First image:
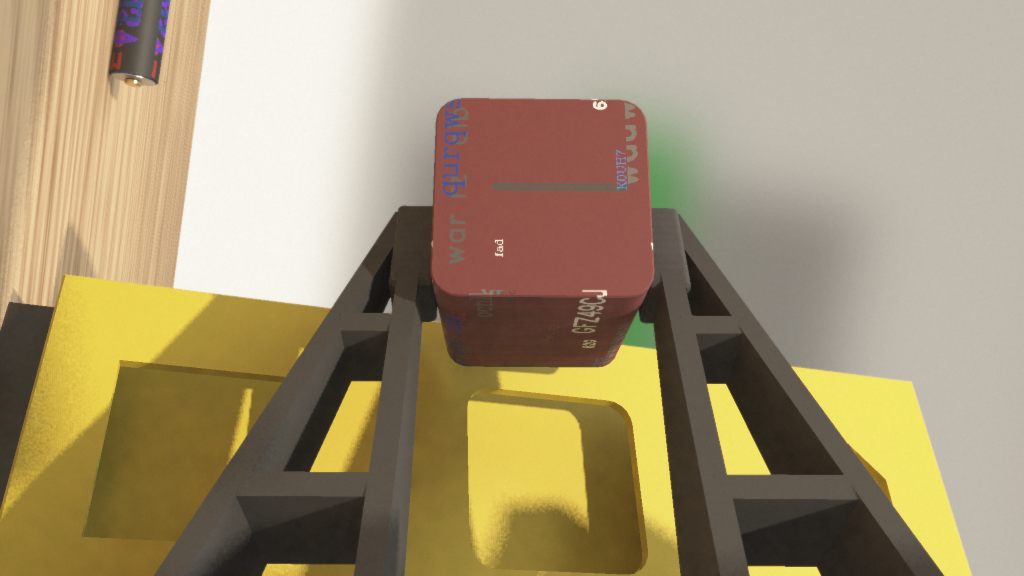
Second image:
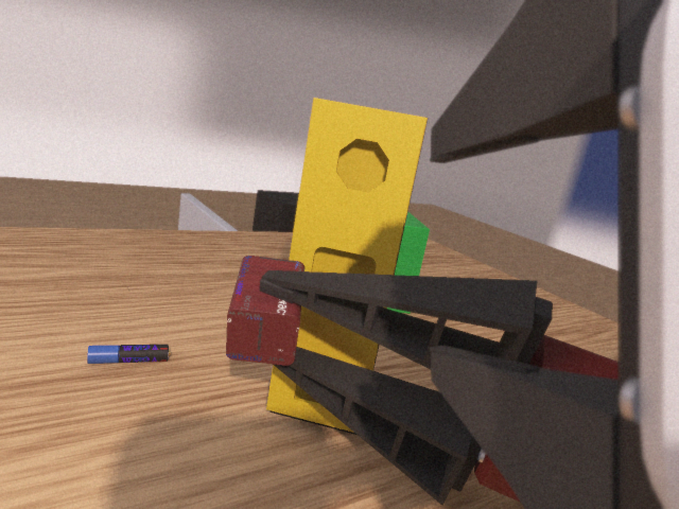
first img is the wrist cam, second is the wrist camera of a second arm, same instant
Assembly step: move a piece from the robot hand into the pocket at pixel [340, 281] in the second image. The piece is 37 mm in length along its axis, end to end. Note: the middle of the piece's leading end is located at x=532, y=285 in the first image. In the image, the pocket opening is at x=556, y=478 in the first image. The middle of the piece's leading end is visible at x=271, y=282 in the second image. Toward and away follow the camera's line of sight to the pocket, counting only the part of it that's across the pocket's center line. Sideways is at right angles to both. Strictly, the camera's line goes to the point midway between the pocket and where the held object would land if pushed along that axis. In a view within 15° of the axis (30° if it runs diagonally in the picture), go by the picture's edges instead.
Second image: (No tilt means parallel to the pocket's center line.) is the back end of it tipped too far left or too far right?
right
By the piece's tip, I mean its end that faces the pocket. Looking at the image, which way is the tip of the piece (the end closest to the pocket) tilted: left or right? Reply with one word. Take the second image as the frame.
left
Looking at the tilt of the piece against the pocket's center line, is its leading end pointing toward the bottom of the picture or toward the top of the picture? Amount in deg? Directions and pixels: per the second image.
Up, 20.0°
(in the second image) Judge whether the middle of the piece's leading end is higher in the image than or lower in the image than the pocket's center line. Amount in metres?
Higher, 0.0002 m
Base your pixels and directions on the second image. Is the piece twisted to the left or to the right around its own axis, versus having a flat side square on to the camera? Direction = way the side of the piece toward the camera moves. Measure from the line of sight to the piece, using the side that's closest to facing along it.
Left
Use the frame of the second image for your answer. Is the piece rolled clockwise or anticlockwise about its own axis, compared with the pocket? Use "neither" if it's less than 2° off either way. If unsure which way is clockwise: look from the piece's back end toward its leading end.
neither
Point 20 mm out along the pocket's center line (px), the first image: x=606, y=431
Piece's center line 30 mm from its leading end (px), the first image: x=539, y=215
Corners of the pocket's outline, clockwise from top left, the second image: x=315, y=245, x=377, y=258, x=365, y=317, x=305, y=303
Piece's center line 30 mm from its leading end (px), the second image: x=264, y=326
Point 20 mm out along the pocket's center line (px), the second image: x=333, y=295
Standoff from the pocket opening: 0.0080 m
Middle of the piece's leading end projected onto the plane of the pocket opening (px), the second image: x=276, y=277
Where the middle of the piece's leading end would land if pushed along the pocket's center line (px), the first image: x=517, y=308
